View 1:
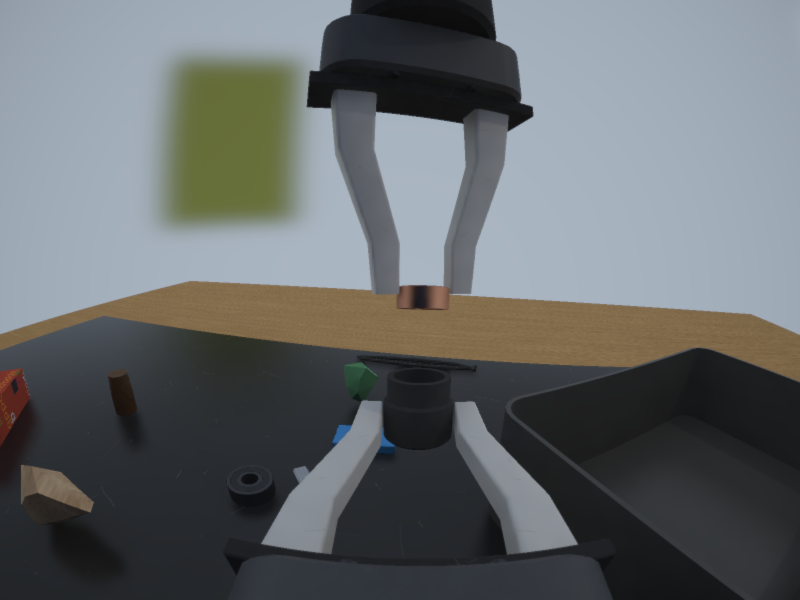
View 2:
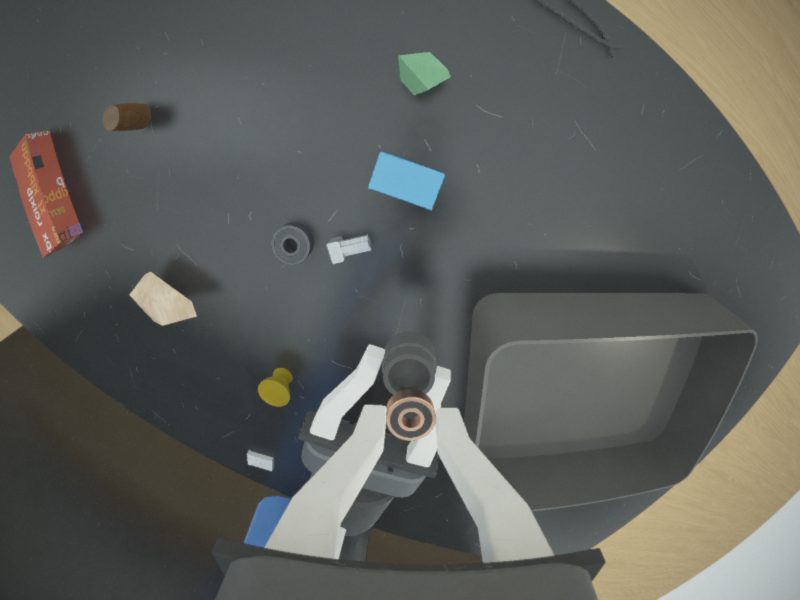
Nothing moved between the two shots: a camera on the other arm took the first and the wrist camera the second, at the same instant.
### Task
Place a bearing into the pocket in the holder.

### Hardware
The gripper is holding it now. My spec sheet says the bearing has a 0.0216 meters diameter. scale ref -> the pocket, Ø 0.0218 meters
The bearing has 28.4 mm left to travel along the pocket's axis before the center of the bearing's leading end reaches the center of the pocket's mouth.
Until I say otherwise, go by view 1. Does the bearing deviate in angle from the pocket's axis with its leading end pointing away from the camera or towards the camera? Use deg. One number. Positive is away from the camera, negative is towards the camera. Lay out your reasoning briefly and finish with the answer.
If it were straight, the bearing would be seen about 84° from end-on
It's seen about 92° from end-on
Its back end leans 92 - 84 = 8° away from the camera, so its leading end points towards the camera
=> -8

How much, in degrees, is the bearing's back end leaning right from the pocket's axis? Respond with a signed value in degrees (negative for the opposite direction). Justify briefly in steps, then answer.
Leading end at (422, 308)
10 mm back along its center line: (423, 284)
If it were straight, that would be at (423, 284)
The difference has a component of 0.2 px right
At about 2.45 px/mm, that's 0.2 / 2.45 = 0.1 mm
Its back end leans asin(0.1 / 10) = 1° that way, so its leading end points left
=> 1

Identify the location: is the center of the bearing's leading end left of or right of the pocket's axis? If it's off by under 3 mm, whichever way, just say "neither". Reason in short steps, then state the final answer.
Leading end at (422, 308), pocket at (419, 375)
Gap along the axis ≈ 28.4 mm
Pushed straight in, it lands at (421, 376)
Its miss has a component of 2.4 px right
Scale that way ≈ 2.38 px/mm
Offset = 2.4 / 2.38 = 1.0 mm
=> neither
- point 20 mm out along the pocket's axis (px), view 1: (419, 328)
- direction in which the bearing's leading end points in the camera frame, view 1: [-0.03, 1.00, -0.05]
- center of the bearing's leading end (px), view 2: (410, 410)
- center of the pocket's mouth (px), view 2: (409, 377)
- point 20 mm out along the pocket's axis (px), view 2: (408, 398)
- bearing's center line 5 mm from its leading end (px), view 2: (410, 415)
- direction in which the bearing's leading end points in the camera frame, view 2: [-0.03, -0.18, 0.98]
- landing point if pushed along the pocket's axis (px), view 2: (410, 379)

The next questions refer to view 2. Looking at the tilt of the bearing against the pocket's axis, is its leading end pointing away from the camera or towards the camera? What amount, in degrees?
away, 7 degrees
